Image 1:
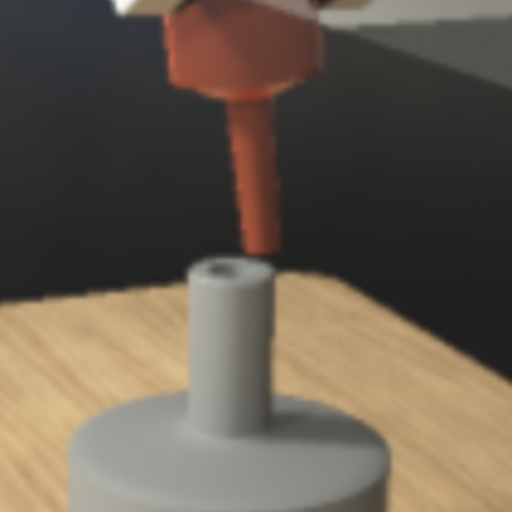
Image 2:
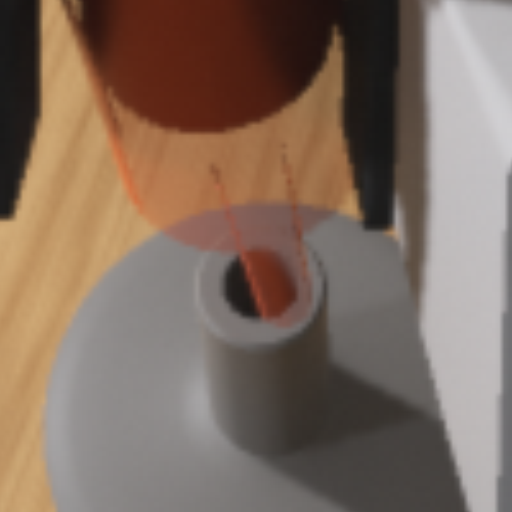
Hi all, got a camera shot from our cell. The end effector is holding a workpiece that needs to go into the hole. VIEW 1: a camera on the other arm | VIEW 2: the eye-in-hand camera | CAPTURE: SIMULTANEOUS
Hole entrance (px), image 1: (232, 270)
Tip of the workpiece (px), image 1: (262, 247)
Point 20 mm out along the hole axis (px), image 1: (236, 118)
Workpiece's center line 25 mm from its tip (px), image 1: (245, 56)
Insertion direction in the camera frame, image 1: [0.00, 0.95, 0.30]
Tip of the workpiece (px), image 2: (286, 301)
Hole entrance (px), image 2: (260, 284)
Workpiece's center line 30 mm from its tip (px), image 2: (227, 81)
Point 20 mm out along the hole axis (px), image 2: (249, 158)
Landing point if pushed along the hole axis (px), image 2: (287, 320)
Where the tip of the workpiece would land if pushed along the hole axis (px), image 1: (262, 272)

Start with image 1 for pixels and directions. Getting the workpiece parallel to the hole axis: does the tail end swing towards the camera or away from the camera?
Away

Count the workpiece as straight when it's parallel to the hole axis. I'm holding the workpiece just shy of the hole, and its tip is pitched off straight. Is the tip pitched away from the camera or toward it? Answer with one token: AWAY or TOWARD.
AWAY

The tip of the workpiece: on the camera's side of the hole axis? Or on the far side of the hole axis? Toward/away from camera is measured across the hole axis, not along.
Camera's side

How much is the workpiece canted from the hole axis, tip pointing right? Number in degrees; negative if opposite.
7

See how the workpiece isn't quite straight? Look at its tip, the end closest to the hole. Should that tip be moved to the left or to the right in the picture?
Left

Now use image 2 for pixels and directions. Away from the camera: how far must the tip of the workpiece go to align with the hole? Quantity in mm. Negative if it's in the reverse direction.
3
